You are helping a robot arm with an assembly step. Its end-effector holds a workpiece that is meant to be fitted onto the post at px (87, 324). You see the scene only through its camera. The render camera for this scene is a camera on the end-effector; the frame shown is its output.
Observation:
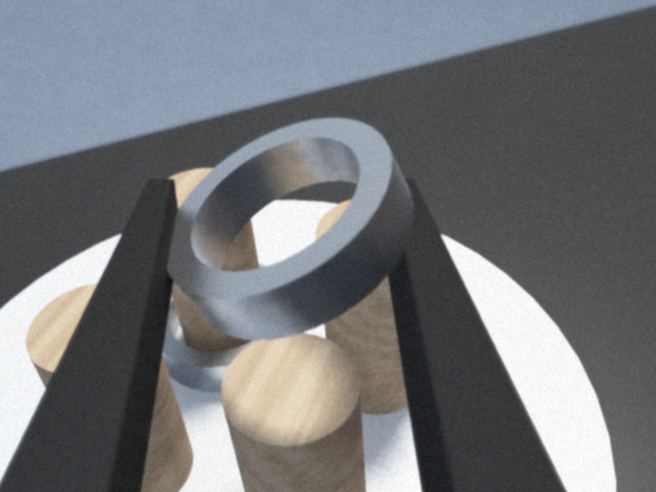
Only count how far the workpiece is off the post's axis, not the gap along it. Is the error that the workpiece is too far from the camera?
No

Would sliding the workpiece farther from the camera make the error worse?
No

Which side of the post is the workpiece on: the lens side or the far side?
the lens side

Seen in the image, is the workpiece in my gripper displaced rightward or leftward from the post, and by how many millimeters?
Rightward, 39.2 mm

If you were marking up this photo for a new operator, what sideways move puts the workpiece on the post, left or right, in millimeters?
Left, 39.2 mm

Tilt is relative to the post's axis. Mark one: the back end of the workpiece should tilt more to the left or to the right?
right

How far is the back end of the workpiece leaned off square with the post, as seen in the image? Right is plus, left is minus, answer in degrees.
-19.7°
